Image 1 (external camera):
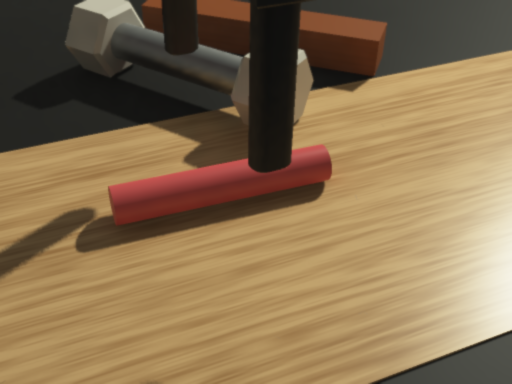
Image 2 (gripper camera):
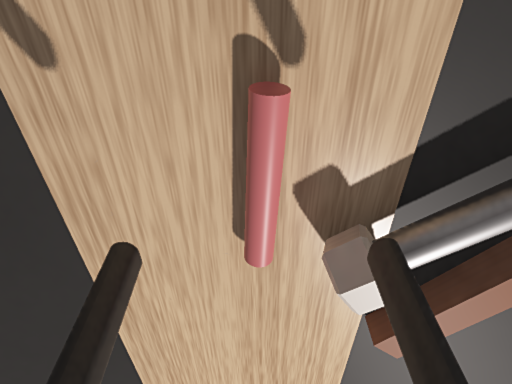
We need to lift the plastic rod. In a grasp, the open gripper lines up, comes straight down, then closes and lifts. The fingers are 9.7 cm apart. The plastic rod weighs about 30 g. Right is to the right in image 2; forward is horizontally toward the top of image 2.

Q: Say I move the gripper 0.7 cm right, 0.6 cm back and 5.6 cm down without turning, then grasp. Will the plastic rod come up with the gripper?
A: Yes.
